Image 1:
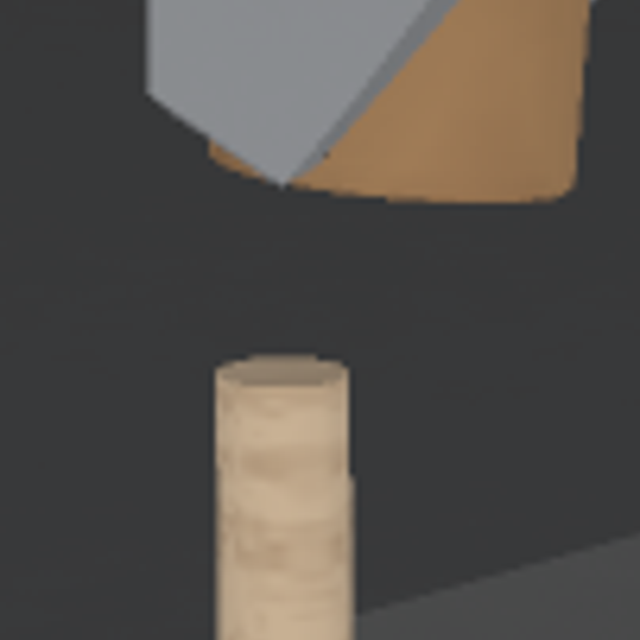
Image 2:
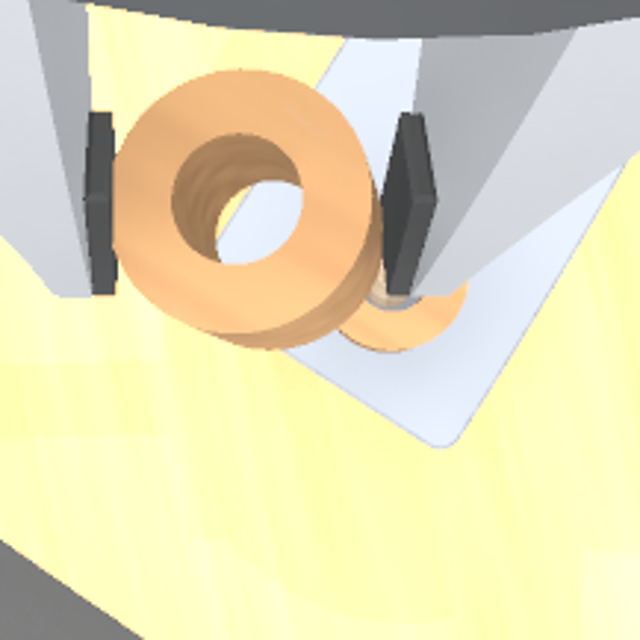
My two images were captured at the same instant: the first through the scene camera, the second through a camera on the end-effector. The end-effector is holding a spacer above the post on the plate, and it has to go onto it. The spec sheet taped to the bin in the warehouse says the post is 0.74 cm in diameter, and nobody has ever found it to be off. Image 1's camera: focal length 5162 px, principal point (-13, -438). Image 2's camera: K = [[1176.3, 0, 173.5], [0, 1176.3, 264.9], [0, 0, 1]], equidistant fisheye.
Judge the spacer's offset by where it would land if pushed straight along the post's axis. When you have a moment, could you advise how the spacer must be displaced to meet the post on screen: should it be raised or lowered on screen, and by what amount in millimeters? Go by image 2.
Raised, 1 mm

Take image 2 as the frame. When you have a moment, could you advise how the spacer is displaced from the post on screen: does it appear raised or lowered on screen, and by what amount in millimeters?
Lowered, 1 mm

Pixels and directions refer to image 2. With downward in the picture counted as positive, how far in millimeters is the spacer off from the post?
+1 mm

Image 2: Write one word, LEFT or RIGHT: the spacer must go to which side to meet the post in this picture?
RIGHT

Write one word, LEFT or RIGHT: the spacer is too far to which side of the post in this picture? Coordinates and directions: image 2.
LEFT

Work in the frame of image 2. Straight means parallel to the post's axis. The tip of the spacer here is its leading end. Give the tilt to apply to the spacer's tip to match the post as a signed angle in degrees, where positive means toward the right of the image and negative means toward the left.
-5°

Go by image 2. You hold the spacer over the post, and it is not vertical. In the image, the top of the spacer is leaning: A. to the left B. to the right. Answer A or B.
A

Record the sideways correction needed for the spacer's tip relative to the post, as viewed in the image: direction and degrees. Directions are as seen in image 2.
Left, 5°

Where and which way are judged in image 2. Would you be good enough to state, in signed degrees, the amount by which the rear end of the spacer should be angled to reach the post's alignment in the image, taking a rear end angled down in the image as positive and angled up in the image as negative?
+3°

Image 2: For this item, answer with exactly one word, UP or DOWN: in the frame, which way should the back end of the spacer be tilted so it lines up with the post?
DOWN

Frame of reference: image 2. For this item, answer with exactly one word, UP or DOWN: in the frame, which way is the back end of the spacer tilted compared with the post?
UP
